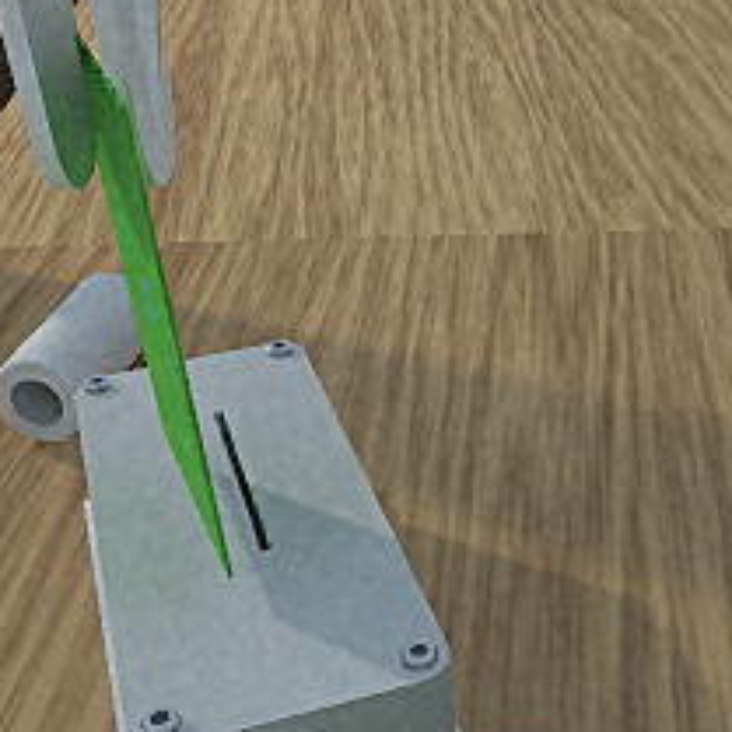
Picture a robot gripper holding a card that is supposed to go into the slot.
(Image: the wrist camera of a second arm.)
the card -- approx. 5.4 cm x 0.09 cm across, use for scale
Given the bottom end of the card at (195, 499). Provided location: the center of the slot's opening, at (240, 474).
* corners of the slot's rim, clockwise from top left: (215, 414), (223, 412), (269, 545), (260, 547)
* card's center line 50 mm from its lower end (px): (140, 265)
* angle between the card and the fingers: 1.9°
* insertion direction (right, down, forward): [0.05, 0.83, 0.56]
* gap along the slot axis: 5.3 mm
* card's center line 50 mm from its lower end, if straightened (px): (145, 261)
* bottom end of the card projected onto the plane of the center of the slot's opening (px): (200, 522)
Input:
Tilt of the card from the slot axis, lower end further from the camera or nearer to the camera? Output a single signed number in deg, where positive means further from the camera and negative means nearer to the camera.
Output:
+1.5
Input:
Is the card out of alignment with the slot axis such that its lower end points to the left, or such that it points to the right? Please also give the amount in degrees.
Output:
right, 1.1°
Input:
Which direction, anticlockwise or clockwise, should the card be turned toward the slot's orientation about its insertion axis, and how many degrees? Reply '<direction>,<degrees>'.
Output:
clockwise,4.7
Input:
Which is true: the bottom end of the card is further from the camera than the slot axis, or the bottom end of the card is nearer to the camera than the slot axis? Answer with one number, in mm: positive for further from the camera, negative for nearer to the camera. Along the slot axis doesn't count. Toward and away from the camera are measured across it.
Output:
-14.4
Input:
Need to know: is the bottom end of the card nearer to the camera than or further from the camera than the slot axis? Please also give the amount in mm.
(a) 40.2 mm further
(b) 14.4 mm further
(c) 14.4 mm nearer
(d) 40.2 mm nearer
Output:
c
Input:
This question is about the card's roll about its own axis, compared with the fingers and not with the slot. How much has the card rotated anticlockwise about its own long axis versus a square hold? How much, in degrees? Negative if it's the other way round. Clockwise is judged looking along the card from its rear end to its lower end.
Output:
+23.9
